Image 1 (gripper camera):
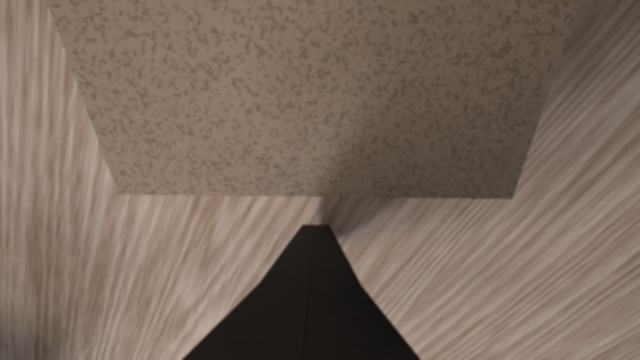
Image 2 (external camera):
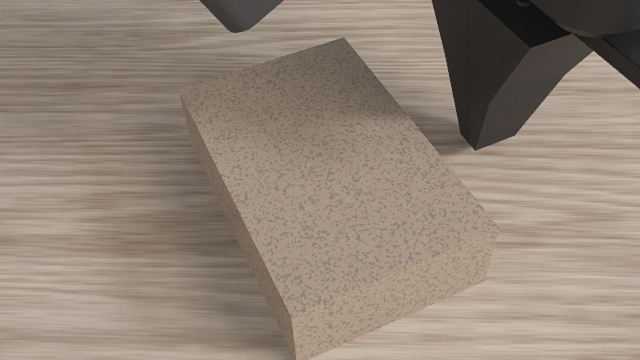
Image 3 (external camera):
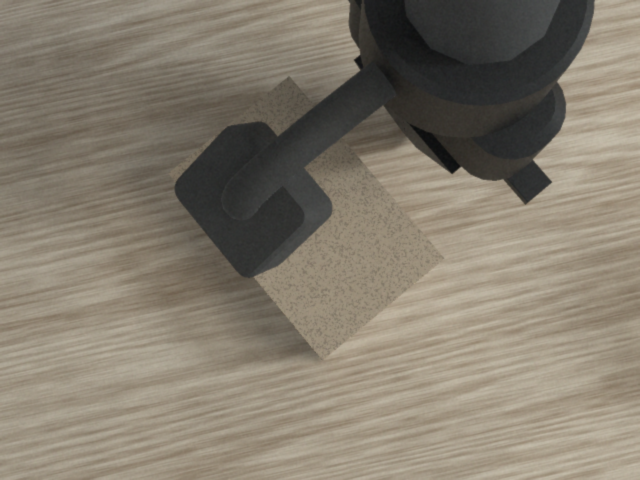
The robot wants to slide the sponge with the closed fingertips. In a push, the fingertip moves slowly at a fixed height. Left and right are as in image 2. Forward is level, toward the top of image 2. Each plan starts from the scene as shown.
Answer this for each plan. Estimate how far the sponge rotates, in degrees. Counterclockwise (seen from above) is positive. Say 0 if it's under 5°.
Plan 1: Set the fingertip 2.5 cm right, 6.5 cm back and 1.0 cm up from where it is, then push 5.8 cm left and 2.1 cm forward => -12
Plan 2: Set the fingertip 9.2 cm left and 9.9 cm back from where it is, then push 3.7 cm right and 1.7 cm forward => 25
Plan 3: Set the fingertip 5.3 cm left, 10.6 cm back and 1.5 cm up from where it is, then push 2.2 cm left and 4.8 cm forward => -6
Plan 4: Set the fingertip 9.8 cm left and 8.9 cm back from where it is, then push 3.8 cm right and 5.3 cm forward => 13
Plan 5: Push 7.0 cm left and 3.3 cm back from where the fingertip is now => 0
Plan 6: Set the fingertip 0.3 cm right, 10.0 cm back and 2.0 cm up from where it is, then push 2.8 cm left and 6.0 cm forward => 13
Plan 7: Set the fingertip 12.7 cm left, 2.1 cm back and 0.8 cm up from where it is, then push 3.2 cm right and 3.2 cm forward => -29
